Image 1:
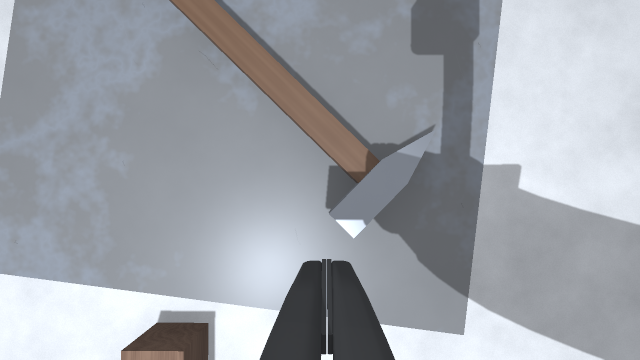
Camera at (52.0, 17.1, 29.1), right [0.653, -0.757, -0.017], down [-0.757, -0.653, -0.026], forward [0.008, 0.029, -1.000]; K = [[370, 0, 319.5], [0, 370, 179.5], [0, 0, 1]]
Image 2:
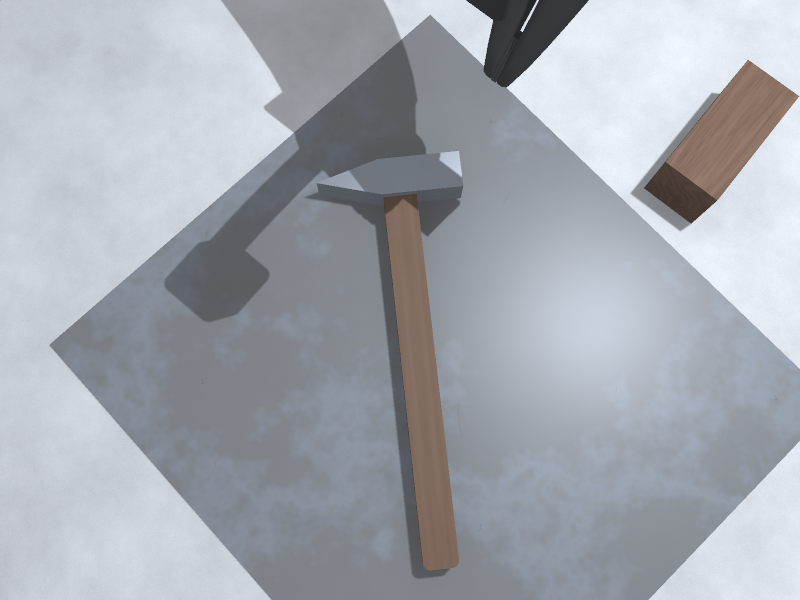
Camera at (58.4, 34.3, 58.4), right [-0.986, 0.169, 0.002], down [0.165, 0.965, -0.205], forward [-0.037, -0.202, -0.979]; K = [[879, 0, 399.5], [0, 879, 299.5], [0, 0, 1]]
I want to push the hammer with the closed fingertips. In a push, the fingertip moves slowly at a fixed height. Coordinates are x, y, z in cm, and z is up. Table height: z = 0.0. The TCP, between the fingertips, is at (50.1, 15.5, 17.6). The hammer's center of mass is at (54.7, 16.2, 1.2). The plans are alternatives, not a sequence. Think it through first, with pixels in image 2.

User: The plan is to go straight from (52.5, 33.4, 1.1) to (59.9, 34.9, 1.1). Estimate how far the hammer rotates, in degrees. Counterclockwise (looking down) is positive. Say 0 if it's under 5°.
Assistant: Center of mass: (405, 207)
Path: (485, 453) to (375, 497)
Looking along the push, its line passes 17.3 cm left of the center of mass.
Pushing on the left turns it clockwise.
Answer: -15

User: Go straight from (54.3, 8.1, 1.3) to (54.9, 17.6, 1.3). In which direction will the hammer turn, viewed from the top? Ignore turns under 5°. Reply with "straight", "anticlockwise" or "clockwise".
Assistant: Center of mass: (405, 207)
Path: (391, 96) to (406, 226)
Looking along the push, its line passes 0.1 cm right of the center of mass.
That leaves almost no lever to turn it.
Answer: straight

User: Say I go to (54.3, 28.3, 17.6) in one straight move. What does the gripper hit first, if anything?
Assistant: Path of the gripper's tip: (496, 78) to (461, 341)
Height above the table: 17.6 cm to 17.6 cm
Nothing is in the way.
Answer: Nothing

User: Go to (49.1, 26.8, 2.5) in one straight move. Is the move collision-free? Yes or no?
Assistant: Path of the gripper's tip: (496, 78) to (520, 341)
Height above the table: 17.6 cm to 2.5 cm
Nothing is in the way.
Answer: Yes

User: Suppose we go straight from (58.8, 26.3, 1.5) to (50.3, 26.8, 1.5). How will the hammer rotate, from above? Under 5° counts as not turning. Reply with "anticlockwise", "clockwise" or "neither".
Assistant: Center of mass: (405, 207)
Path: (371, 360) to (499, 347)
Looking along the push, its line passes 10.3 cm right of the center of mass.
Pushing on the right turns it counterclockwise.
Answer: anticlockwise

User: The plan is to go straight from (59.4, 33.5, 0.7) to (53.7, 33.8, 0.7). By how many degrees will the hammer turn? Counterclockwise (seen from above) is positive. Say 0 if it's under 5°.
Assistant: Center of mass: (405, 207)
Path: (379, 473) to (467, 464)
Looking along the push, its line passes 17.5 cm right of the center of mass.
Pushing on the right turns it counterclockwise.
Answer: 15

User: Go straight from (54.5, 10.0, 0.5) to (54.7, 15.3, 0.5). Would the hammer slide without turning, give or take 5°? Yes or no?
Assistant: Center of mass: (405, 207)
Path: (393, 125) to (404, 197)
The line of the push goes through the center of mass.
That leaves almost no lever to turn it.
Answer: Yes

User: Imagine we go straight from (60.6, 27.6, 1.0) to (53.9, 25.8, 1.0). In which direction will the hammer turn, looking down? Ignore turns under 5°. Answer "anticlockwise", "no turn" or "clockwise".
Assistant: Center of mass: (405, 207)
Path: (346, 386) to (443, 342)
Looking along the push, its line passes 9.4 cm right of the center of mass.
Pushing on the right turns it counterclockwise.
Answer: anticlockwise
